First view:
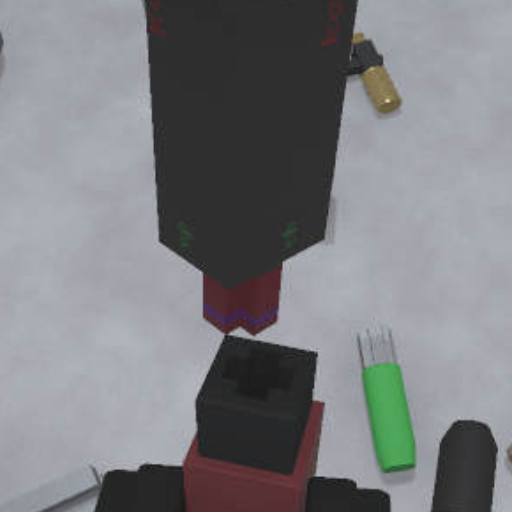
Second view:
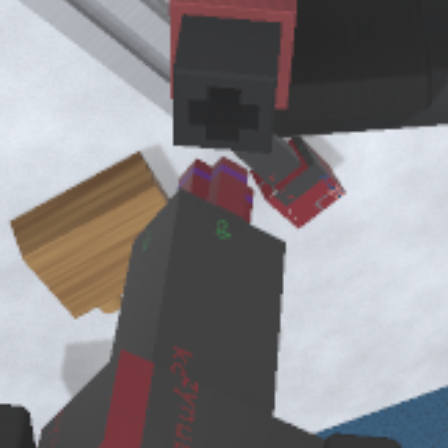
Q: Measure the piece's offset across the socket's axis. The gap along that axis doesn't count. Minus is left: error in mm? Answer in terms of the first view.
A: -2 mm

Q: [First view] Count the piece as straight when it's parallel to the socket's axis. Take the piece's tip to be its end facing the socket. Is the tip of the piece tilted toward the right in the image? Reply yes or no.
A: no

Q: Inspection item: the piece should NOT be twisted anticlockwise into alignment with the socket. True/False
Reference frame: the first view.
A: False
